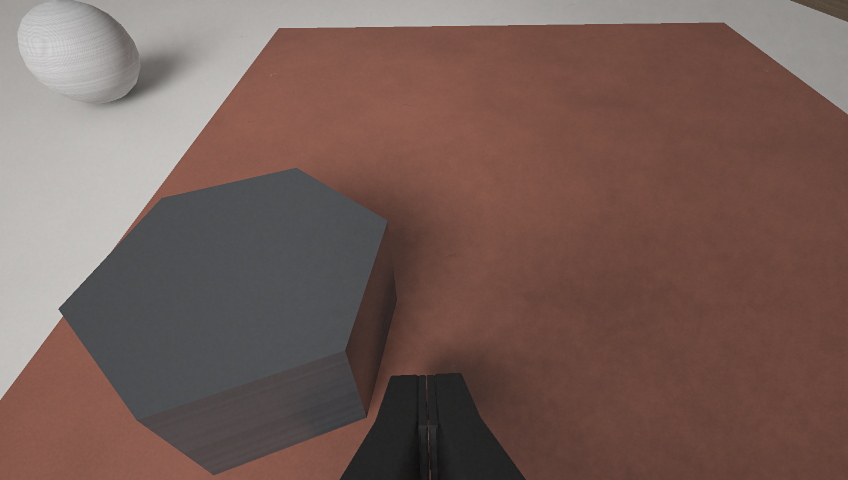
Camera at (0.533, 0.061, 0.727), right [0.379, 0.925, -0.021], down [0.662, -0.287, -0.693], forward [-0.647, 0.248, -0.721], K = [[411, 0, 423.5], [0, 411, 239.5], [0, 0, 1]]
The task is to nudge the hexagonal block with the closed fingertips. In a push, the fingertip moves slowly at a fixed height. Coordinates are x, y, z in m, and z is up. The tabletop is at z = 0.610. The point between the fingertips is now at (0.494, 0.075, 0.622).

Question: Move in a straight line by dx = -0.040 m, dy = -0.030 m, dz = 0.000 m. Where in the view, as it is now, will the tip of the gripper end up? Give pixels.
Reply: (282, 325)

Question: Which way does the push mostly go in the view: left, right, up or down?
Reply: left

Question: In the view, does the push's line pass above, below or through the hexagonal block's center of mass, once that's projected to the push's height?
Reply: Through it

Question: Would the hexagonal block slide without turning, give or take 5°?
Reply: Yes.

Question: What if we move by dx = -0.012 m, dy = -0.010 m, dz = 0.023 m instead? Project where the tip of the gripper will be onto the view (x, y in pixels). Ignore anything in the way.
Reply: (364, 337)

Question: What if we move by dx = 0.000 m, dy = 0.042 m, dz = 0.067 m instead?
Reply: (659, 146)

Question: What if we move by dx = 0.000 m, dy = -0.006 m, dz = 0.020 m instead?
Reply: (399, 384)
